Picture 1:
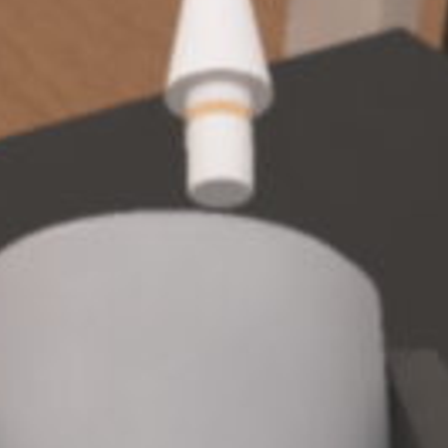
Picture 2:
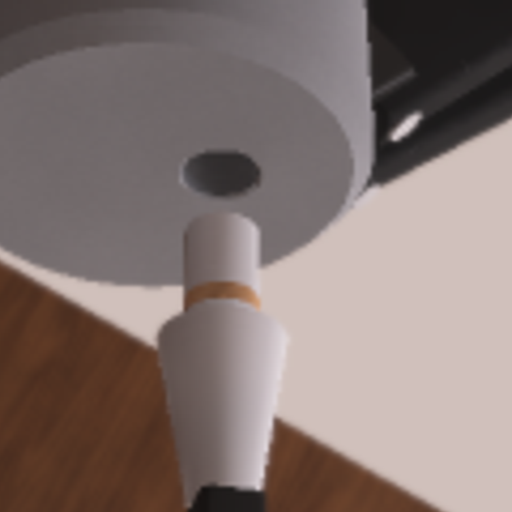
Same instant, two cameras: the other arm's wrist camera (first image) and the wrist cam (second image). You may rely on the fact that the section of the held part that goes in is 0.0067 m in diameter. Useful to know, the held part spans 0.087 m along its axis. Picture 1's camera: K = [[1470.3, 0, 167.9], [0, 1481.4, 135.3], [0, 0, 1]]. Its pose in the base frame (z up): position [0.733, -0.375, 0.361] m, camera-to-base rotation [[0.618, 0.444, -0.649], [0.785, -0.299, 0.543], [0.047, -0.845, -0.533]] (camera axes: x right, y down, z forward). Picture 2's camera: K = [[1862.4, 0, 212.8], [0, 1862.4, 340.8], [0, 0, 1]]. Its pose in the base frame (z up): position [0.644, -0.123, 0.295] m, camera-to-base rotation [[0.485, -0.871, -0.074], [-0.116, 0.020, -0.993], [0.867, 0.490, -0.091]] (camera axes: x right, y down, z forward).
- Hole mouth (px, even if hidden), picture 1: (185, 269)
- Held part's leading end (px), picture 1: (220, 192)
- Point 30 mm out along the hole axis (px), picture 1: (184, 16)
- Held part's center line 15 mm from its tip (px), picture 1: (218, 68)
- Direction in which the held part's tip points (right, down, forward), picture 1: [0.00, 0.87, -0.50]
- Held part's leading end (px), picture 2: (221, 232)
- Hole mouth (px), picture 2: (220, 175)
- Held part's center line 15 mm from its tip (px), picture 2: (221, 375)
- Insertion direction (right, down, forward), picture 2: [-0.01, -0.86, 0.52]
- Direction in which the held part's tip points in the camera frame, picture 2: [0.00, -0.86, 0.51]
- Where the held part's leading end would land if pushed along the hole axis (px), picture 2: (220, 151)
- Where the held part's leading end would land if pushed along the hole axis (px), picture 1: (222, 273)
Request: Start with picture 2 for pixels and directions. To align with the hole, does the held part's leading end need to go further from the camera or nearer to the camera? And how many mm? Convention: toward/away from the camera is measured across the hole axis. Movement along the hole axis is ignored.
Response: 4 mm further
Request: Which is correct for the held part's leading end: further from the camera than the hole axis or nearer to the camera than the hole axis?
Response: Nearer
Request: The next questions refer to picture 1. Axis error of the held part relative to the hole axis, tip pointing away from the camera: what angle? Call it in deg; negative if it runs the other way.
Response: 0
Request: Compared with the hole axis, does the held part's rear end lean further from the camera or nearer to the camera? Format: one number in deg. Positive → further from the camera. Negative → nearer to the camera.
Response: 0
